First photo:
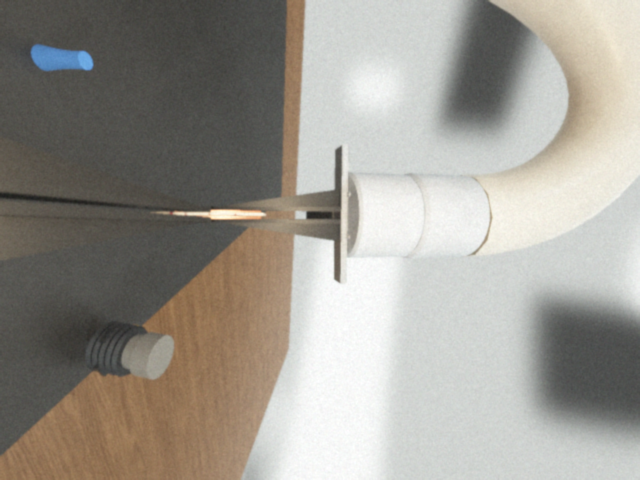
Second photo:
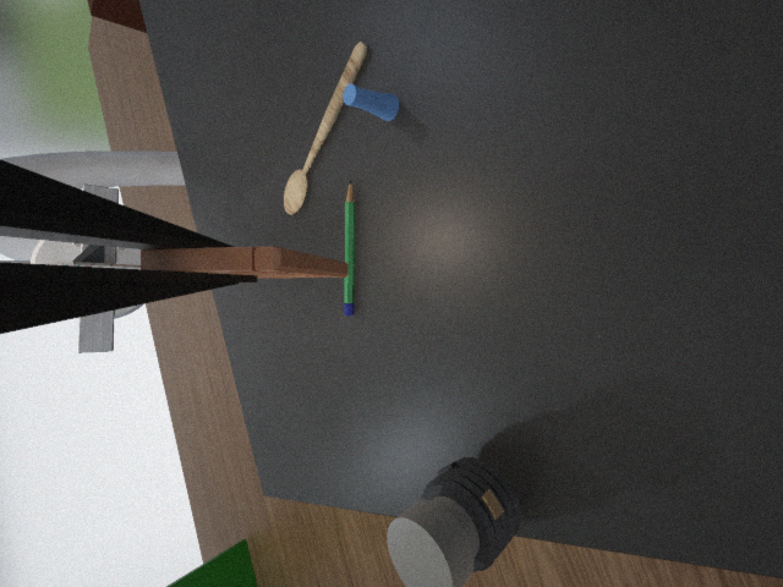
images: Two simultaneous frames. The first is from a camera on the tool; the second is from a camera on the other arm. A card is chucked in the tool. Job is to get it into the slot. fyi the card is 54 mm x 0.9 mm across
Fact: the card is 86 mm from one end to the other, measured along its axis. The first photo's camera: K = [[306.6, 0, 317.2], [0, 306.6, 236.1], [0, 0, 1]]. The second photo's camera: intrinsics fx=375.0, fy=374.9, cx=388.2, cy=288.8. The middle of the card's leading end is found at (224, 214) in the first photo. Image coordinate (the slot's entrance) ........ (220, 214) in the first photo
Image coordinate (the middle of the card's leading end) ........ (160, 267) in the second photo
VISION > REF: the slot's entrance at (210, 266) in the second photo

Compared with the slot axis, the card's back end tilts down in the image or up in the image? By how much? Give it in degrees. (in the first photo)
0 deg
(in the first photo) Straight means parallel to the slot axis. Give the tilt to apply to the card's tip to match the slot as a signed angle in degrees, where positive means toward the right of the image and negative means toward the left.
-15°
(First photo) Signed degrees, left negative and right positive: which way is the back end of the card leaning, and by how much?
-15°
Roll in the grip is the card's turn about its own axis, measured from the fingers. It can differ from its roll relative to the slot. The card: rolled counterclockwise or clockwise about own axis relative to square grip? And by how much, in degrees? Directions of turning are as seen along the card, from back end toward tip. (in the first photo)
0 deg
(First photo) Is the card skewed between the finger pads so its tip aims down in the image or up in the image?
Up
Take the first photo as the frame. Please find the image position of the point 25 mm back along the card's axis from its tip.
(217, 214)
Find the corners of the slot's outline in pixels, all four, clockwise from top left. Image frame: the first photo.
(179, 212), (257, 213), (257, 215), (179, 215)
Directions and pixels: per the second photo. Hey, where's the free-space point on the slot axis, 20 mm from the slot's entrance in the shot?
(162, 267)
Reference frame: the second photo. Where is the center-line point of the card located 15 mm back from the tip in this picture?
(137, 268)
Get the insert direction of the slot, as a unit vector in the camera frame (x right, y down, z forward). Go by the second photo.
[0.98, 0.00, -0.21]
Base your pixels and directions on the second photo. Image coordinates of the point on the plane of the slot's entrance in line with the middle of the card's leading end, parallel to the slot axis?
(210, 266)
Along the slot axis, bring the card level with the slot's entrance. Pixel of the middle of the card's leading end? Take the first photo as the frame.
(220, 214)
